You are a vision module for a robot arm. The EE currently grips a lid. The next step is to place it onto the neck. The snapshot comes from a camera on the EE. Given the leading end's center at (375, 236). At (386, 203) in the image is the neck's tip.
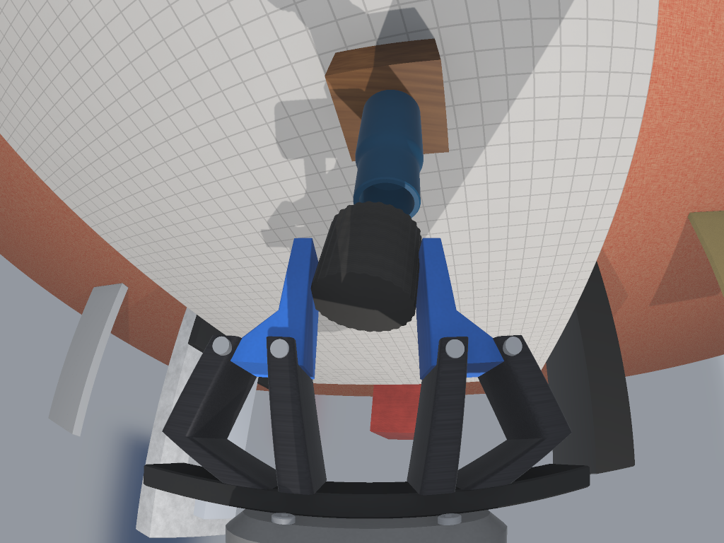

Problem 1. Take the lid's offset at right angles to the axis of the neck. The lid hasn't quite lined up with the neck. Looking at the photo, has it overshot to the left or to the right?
It has overshot to the left.
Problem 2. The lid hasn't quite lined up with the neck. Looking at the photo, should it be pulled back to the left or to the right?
It should be pulled back to the right.
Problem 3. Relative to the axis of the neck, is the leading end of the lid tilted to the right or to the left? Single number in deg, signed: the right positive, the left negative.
5
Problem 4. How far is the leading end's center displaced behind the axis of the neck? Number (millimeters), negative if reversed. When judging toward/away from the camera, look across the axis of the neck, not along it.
-2.4
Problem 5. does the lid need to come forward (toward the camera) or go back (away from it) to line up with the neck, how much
back, 2.4 mm
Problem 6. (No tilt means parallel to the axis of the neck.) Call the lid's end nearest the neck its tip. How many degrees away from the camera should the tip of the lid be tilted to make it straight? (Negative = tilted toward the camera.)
-5°
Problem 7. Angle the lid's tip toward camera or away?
toward
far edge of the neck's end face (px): (384, 224)
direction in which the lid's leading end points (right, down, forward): [0.17, -0.78, 0.60]
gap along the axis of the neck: 17.9 mm
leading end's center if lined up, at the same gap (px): (384, 242)
